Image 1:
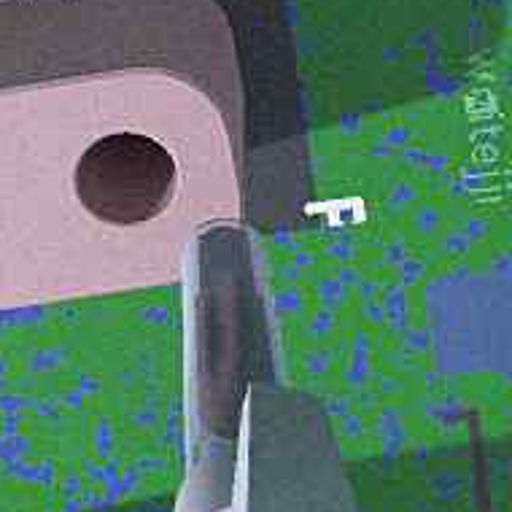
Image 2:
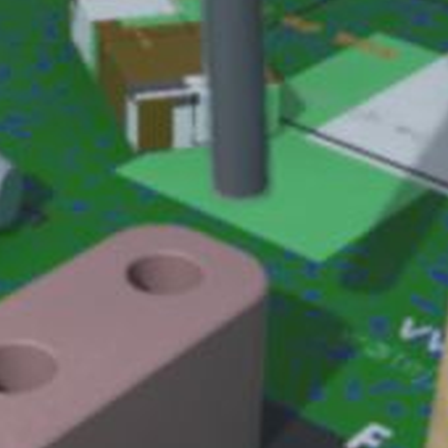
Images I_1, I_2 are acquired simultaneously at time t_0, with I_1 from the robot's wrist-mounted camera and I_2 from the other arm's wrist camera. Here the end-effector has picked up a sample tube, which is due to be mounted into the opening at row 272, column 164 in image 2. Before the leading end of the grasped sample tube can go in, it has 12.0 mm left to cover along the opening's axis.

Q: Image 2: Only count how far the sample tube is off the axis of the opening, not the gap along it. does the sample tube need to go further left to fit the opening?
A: yes
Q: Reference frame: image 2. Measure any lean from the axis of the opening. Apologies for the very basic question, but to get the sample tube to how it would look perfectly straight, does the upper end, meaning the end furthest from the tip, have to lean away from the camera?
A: No
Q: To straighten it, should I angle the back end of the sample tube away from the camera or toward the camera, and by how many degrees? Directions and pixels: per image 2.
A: Toward the camera, 8 degrees
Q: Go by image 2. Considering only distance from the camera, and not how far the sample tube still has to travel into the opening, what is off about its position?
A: It is too far from the camera
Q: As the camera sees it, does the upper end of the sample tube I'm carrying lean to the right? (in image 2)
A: No
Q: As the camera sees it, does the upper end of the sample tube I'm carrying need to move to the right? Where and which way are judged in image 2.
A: Yes
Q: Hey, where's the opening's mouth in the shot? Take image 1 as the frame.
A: (127, 179)
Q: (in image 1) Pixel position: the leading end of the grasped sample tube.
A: (224, 256)
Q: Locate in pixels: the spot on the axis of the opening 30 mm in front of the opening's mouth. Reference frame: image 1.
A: (111, 301)
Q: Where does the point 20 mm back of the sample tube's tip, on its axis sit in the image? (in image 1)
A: (230, 316)
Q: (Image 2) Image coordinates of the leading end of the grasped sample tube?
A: (241, 194)
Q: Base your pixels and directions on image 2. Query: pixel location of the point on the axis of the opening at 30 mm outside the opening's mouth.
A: (168, 103)
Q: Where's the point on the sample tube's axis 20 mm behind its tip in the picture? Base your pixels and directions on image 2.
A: (235, 72)
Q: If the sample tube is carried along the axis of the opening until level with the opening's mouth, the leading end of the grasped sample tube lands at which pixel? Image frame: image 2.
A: (238, 258)
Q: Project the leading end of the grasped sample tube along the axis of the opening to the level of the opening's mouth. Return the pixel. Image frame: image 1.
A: (224, 210)
